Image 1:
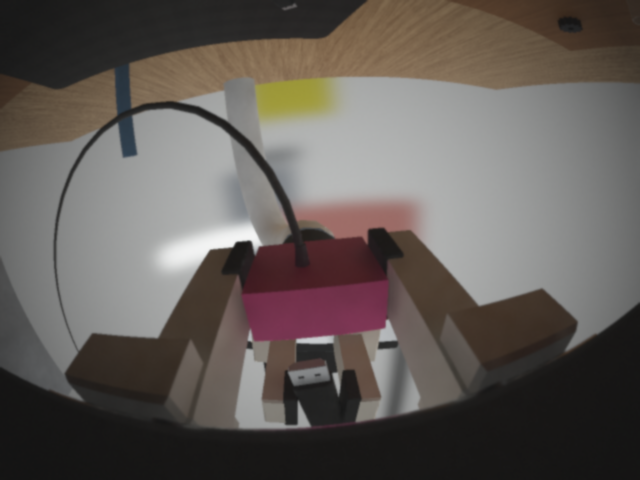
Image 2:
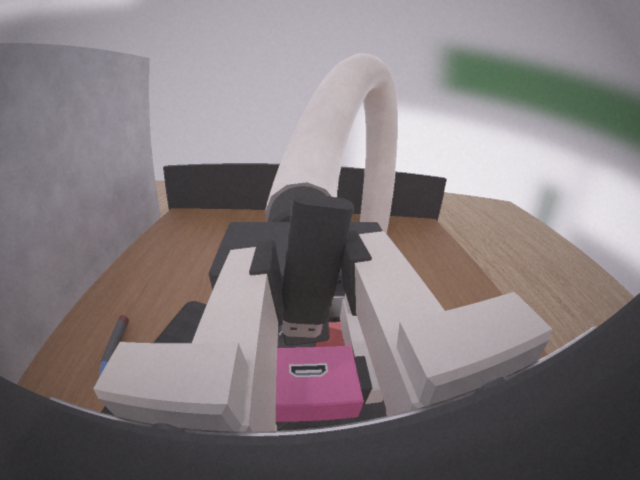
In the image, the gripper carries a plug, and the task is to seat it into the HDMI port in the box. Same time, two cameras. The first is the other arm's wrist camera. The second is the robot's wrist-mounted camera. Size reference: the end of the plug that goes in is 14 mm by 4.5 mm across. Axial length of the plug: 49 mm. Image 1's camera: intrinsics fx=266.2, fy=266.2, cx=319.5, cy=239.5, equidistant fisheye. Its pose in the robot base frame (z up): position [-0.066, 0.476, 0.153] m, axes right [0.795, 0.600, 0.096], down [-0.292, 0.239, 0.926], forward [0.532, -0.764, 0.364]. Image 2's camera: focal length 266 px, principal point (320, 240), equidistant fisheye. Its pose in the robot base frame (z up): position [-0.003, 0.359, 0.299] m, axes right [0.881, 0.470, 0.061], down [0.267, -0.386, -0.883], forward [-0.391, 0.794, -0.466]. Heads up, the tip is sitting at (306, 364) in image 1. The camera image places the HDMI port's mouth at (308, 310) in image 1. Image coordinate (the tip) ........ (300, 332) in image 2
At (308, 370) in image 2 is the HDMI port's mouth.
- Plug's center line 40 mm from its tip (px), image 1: (326, 418)
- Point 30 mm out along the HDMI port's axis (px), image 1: (316, 373)
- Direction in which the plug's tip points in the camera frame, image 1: [-0.20, -0.92, -0.35]
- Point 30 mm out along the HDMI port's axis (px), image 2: (309, 322)
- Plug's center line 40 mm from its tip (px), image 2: (318, 231)
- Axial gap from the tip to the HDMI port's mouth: 25 mm
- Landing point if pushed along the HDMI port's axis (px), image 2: (301, 371)
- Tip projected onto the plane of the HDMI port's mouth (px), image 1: (298, 310)
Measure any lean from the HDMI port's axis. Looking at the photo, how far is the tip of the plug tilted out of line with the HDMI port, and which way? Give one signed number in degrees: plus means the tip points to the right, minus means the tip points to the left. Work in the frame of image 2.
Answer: -7°
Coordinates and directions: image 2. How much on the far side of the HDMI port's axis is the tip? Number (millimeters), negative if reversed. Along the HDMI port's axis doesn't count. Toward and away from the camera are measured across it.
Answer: -1
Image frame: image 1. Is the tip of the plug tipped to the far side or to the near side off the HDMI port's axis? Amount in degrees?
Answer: Far side, 1 degree
